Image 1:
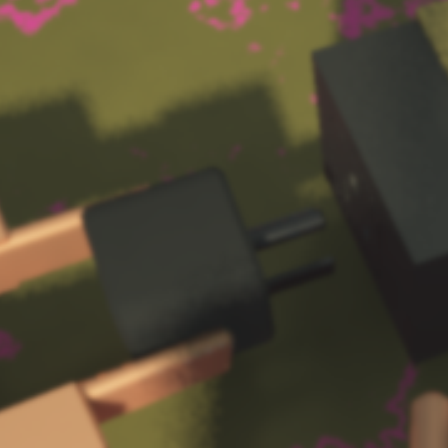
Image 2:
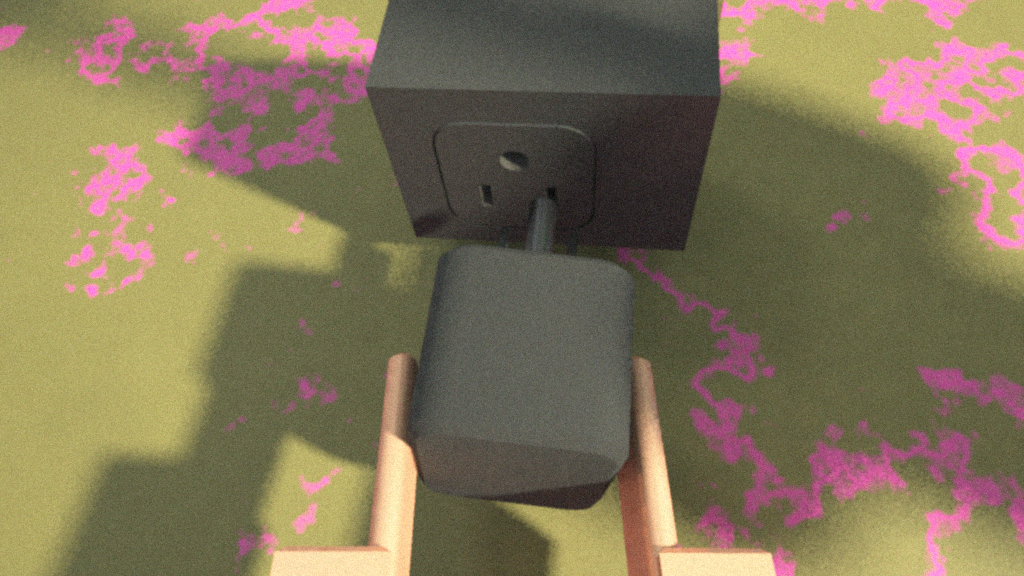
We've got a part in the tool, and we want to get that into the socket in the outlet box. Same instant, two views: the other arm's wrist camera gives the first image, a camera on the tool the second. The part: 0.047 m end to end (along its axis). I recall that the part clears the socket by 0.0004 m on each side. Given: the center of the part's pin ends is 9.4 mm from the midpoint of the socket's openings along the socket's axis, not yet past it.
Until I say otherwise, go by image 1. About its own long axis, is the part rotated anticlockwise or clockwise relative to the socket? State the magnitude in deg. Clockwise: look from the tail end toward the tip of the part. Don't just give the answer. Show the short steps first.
Across its tip, its midline runs from (312, 203) to (335, 257)
Matched to the socket, that would run from (312, 205) to (335, 255)
So it's rolled about 7° clockwise
Answer: 7° clockwise

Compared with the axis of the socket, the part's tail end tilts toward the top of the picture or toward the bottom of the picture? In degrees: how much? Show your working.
Tip at (323, 230)
30 mm back along its center line: (191, 274)
If it were straight, that would be at (191, 275)
The difference has a component of 0.5 px toward the top of the picture
At about 4.72 px/mm, that's 0.5 / 4.72 = 0.1 mm
Its tail end leans asin(0.1 / 30) = 0° that way
Answer: 0°

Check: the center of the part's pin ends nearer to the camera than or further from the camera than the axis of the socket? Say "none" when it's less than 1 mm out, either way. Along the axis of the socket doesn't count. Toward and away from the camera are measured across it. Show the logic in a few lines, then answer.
Image 1: tip at (323, 230), socket at (355, 198)
Image 2: tip at (540, 222), socket at (516, 180)
Let g be the gap along the axis, d the offset away from image 1's camera, and s the offset downward in image 1
s ≈ 4.3 mm
In image 1 it looks 8.7 mm out along the axis: 0.98 g + 0.18 d = 8.7
In image 2 it looks 6.9 mm out along the axis: 0.8 g + 0.55 d + 0.24 s = 6.9
Solving: g = 9.4 mm, d = -3.1 mm
Answer: nearer

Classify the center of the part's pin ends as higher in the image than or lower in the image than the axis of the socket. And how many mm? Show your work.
Tip at (323, 230), socket at (355, 198)
Gap along the axis ≈ 9.4 mm
Pushed straight in, it lands at (363, 216)
Its miss has a component of 19.6 px toward the bottom of the picture
Scale that way ≈ 4.52 px/mm
Offset = 19.6 / 4.52 = 4.3 mm
Answer: 4.3 mm lower
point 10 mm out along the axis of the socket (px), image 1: (313, 212)
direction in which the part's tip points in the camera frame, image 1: [0.92, -0.33, 0.23]
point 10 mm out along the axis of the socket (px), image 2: (511, 224)
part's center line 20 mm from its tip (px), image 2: (529, 320)
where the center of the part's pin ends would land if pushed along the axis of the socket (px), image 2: (545, 180)

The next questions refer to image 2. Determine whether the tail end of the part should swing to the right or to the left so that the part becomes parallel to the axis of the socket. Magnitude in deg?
0°
